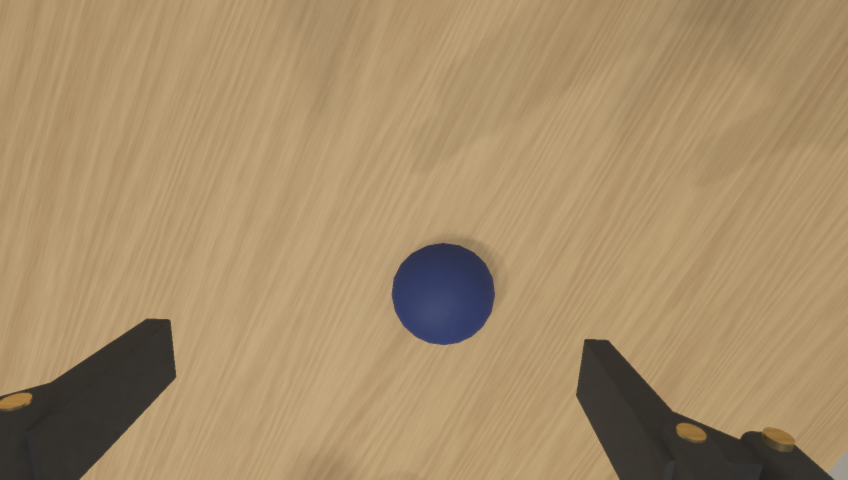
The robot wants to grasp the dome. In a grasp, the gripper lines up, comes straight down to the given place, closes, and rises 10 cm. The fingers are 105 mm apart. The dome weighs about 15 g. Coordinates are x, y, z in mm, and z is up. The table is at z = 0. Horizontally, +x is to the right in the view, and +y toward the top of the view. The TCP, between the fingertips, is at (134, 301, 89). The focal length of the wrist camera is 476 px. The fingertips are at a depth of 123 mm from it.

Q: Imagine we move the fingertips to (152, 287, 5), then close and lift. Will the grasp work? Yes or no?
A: Yes
